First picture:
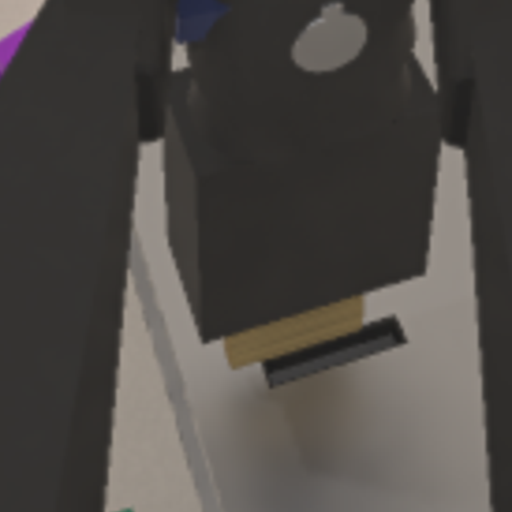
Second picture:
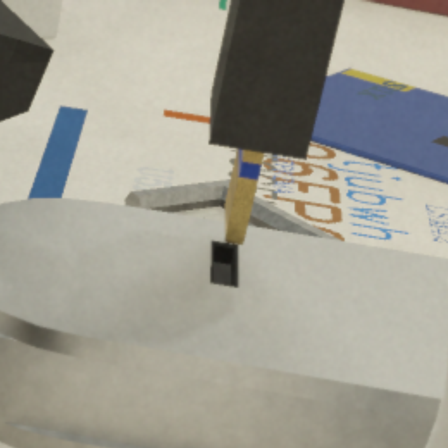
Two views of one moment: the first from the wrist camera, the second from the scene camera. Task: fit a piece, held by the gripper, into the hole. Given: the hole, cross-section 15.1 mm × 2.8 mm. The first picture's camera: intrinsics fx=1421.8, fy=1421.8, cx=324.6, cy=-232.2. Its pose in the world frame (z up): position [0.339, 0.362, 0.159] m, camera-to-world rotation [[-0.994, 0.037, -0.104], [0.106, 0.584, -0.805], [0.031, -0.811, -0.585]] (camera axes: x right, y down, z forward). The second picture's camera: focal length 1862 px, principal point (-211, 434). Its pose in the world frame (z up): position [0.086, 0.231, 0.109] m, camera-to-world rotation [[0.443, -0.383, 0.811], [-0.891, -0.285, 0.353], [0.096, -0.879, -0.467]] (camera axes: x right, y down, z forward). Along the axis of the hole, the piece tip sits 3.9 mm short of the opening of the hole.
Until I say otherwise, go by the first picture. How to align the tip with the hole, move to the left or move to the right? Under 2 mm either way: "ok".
right
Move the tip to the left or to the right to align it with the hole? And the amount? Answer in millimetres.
4 mm right
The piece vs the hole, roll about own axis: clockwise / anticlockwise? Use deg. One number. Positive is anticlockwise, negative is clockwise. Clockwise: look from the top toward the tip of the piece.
0
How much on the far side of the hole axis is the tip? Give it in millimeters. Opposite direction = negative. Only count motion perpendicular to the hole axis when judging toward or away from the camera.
-1
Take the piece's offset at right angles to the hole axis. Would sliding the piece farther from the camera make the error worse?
No
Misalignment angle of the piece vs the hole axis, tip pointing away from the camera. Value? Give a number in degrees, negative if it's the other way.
0
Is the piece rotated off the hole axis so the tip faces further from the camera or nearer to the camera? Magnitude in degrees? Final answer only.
0°
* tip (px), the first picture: (293, 339)
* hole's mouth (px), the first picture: (334, 350)
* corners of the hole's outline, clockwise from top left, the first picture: (264, 360), (393, 319), (403, 340), (272, 383)
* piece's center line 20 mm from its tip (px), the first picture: (296, 222)
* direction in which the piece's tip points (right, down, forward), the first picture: [-0.03, 0.81, 0.58]
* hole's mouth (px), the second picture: (224, 263)
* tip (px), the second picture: (233, 225)
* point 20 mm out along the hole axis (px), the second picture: (256, 121)
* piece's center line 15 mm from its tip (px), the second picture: (257, 119)
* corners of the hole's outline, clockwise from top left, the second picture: (214, 242), (235, 245), (235, 286), (213, 282)
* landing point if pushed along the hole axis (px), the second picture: (227, 251)
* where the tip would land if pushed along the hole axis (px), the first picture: (292, 360)
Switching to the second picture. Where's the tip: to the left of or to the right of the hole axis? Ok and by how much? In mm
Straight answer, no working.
0 mm
